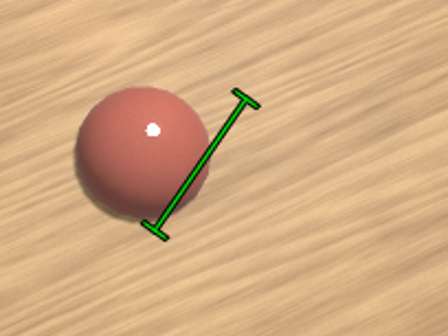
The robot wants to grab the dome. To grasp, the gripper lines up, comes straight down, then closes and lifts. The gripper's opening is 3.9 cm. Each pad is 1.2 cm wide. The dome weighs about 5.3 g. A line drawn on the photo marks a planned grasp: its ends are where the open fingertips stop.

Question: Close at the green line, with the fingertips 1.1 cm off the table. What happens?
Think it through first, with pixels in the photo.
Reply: Open fingertips: (154, 230) and (246, 98)
Way in: clear.
The fingers overlap it by 0.4 cm from their tips.
They meet a corner or a slope.
That's too steep for friction to hold.
Answer: It slips out of the fingers as they lift.
